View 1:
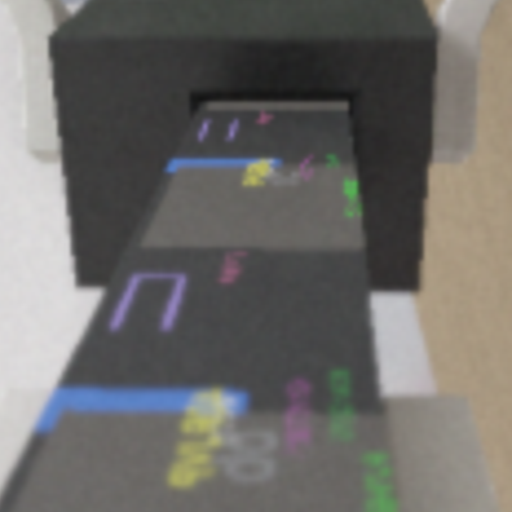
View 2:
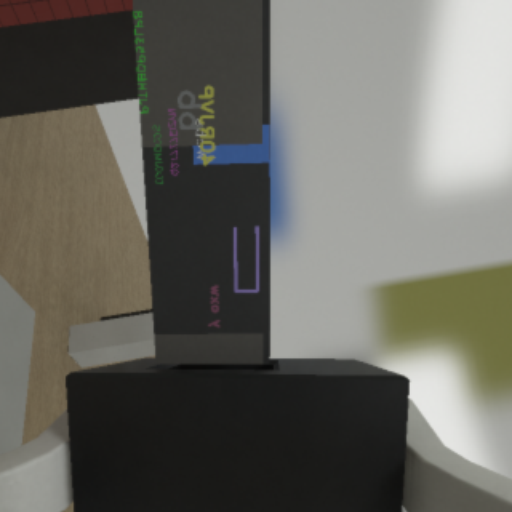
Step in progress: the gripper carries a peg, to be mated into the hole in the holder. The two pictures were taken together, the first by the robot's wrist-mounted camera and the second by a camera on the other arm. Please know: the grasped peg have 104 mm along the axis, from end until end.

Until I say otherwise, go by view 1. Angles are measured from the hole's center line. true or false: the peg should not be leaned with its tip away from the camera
true

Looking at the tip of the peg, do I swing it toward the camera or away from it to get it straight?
Toward

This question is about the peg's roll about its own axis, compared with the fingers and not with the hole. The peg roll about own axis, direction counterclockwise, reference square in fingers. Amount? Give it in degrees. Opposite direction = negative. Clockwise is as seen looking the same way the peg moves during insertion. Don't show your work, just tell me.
0.0

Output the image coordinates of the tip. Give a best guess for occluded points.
(274, 173)

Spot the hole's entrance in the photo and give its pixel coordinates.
(275, 173)

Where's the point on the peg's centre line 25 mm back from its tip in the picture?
(266, 227)

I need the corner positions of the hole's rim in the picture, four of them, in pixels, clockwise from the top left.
(197, 98), (353, 98), (349, 244), (203, 242)

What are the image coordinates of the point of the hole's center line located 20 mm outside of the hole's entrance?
(268, 227)

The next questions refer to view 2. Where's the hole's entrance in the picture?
(220, 363)

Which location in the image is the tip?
(220, 356)

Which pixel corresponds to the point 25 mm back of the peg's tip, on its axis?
(216, 223)

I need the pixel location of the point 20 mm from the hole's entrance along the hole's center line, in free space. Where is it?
(219, 262)

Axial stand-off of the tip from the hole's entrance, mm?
1.6 mm

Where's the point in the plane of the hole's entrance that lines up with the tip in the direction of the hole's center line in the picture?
(220, 364)

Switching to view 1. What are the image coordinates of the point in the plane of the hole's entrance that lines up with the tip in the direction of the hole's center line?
(275, 169)
